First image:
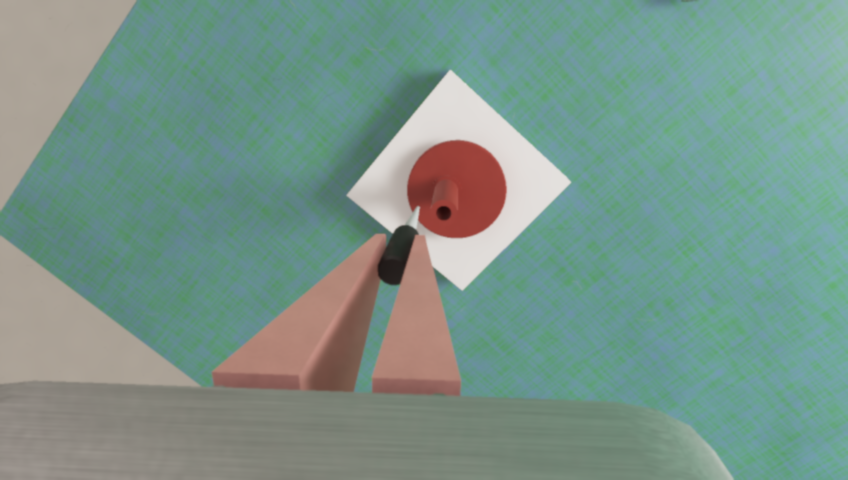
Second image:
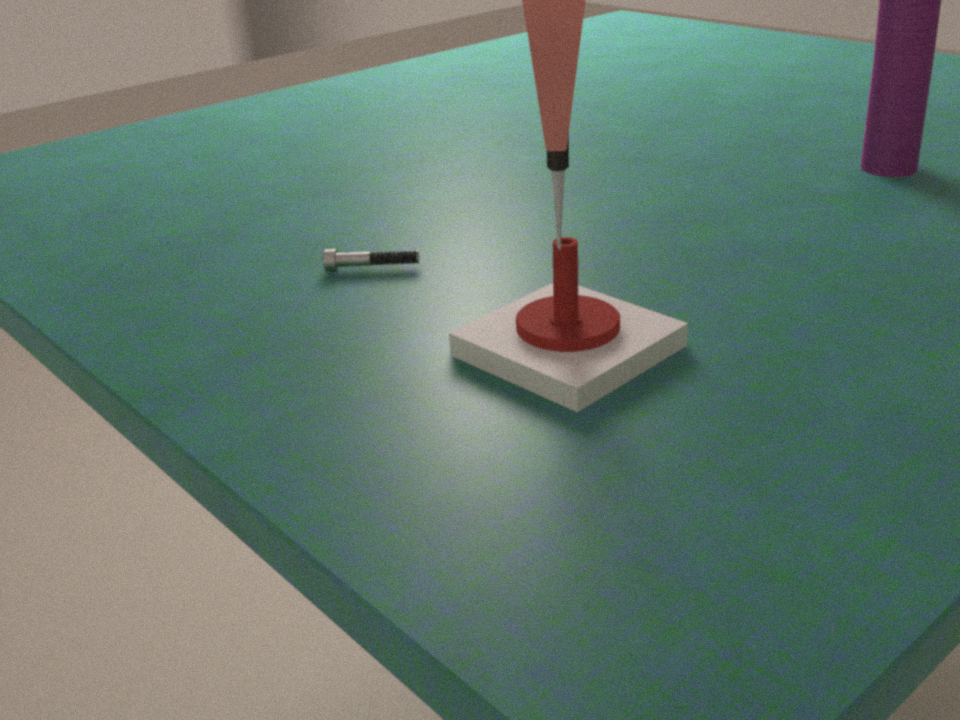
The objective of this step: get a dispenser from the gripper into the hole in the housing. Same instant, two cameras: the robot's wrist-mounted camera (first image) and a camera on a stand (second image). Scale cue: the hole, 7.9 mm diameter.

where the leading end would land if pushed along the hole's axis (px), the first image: (418, 206)
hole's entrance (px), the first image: (443, 213)
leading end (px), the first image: (417, 207)
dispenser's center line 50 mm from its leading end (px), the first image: (404, 241)
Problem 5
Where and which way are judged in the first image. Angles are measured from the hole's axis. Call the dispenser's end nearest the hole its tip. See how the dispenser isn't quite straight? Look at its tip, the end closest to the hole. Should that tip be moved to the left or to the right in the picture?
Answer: Left
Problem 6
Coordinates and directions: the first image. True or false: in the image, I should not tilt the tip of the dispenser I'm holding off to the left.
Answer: False
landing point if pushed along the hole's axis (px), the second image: (559, 251)
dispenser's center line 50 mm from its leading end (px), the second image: (557, 159)
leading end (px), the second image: (559, 248)
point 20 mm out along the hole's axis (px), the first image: (442, 225)
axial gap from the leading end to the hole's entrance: 1.3 mm
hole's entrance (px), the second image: (565, 241)
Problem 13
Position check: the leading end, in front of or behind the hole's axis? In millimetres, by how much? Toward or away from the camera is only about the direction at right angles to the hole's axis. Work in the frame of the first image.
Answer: in front, 0.6 mm
